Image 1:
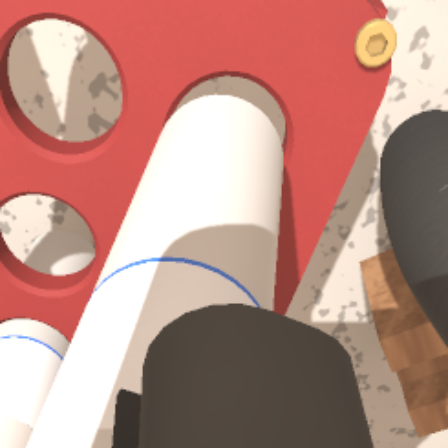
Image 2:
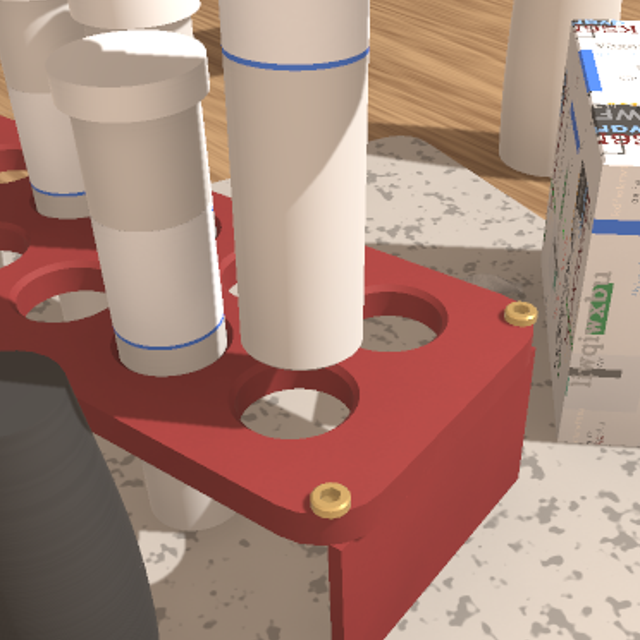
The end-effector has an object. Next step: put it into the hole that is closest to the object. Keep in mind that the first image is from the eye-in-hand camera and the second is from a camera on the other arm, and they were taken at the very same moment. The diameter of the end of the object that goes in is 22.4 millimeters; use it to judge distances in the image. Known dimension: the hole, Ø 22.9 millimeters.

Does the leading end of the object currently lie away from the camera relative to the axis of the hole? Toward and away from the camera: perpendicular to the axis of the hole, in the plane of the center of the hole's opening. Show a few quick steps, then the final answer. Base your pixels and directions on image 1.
Image 1: tip at (219, 161), hole at (227, 144)
Image 2: tip at (302, 340), hole at (293, 395)
Let g be the gap along the axis, d the offset away from image 1's camera, and s the offset to the right in image 1
s ≈ -1.2 mm
In image 1 it looks 2.8 mm out along the axis: 0.35 g + 0.94 d + 0.01 s = 2.8
In image 2 it looks 10.0 mm out along the axis: 0.77 g + 0.28 d - 0.57 s = 10.0
Solving: g = 12.7 mm, d = -1.8 mm
Answer: no

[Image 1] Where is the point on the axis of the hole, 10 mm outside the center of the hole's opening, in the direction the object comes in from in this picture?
(226, 166)

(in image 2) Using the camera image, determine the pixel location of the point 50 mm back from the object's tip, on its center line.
(296, 66)

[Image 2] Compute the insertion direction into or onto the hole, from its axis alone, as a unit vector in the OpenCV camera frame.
[0.01, 0.78, 0.63]

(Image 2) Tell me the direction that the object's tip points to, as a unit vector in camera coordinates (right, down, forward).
[-0.01, 0.82, 0.57]

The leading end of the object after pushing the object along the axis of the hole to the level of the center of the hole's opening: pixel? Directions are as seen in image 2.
(305, 393)

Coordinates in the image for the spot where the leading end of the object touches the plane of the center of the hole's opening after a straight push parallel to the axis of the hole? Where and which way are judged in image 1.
(221, 134)

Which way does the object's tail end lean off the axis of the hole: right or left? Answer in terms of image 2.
right

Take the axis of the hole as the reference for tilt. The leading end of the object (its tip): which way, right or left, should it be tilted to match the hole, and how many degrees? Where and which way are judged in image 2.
Right, 2°
